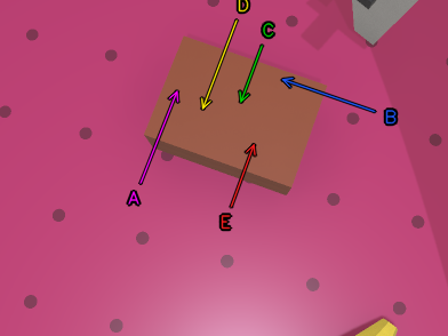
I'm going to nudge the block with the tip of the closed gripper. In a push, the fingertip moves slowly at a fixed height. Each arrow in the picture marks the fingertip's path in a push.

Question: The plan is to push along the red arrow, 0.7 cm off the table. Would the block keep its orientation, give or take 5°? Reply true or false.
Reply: false
